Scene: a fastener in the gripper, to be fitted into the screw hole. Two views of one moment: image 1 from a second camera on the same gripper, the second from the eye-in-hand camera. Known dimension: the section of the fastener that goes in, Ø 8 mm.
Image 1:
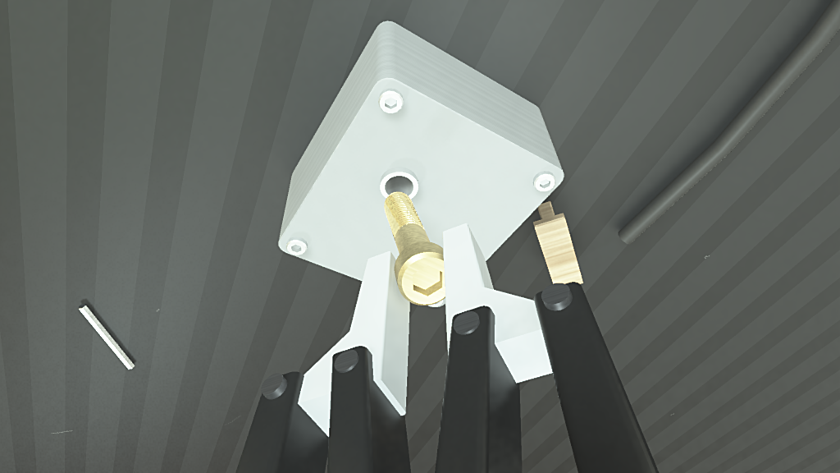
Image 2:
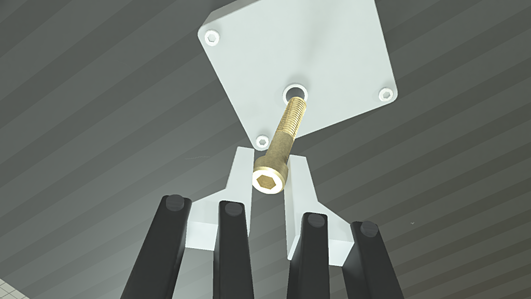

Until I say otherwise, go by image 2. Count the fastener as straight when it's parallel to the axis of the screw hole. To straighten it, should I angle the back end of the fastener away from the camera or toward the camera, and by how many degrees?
Toward the camera, 7 degrees

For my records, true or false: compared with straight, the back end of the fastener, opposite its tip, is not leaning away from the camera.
False

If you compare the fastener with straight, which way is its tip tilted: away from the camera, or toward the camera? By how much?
Toward the camera, 7 degrees

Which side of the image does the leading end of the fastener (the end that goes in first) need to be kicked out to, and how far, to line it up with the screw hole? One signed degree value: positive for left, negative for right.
20°

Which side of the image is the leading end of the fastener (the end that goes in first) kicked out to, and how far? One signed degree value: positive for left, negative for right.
-20°
